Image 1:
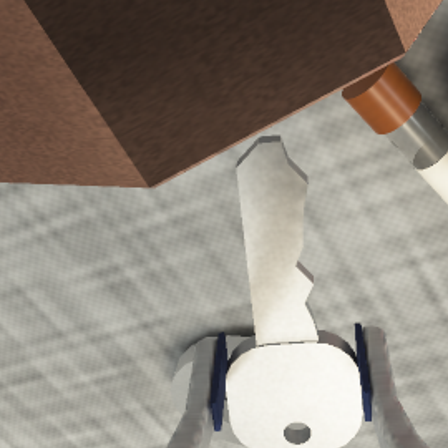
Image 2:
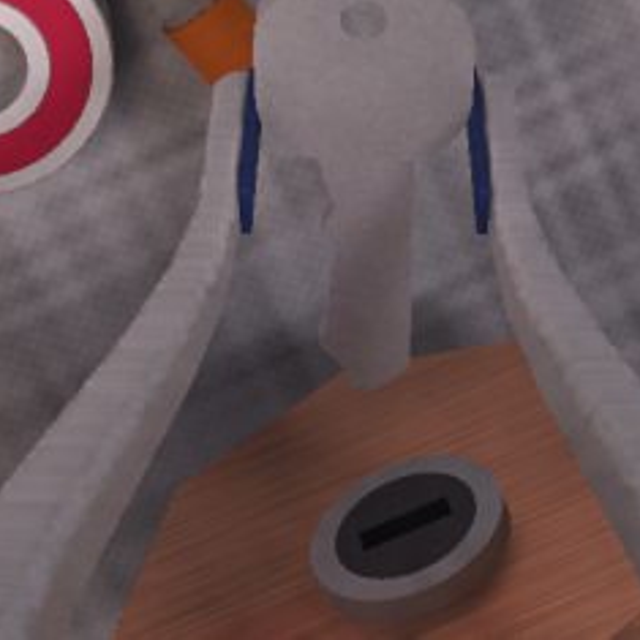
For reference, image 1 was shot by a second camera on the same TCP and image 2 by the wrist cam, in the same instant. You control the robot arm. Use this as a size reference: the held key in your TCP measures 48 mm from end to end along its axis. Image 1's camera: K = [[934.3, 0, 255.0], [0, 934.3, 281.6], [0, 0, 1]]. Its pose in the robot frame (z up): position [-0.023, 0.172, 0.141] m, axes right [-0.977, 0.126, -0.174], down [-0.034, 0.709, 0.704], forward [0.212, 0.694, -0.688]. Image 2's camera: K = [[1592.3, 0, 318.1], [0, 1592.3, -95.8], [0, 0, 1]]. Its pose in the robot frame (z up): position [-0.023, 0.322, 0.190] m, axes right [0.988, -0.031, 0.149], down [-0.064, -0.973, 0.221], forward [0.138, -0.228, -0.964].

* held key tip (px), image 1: [269, 139]
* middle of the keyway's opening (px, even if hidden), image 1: [221, 46]
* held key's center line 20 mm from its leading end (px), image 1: [283, 281]
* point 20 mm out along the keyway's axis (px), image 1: [294, 180]
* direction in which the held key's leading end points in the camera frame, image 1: [-0.10, -0.88, -0.46]
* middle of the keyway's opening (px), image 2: [405, 523]
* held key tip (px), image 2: [364, 378]
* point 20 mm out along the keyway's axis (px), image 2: [336, 357]
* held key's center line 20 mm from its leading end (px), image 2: [363, 223]
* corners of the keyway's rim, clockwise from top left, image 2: [358, 533], [445, 496], [452, 514], [363, 552]
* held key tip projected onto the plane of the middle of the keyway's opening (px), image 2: [413, 501]
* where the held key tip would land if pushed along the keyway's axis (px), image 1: [214, 37]
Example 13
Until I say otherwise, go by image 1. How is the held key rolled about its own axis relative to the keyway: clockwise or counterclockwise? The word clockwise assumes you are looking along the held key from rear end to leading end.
clockwise
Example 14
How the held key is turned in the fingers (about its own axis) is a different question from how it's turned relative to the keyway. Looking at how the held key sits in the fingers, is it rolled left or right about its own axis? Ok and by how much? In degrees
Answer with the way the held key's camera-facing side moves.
0°
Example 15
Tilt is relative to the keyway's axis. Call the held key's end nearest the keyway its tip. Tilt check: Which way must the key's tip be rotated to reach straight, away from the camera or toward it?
The tip must be rotated 9° toward the camera.
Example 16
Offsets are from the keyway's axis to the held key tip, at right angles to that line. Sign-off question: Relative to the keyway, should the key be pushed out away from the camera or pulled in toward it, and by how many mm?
In toward the camera, 3.2 mm
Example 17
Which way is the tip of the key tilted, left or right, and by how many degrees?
Right, 22 degrees
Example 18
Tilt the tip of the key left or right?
Left
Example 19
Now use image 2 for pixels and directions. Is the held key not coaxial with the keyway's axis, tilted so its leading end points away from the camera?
yes
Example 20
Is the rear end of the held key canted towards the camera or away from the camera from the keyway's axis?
towards
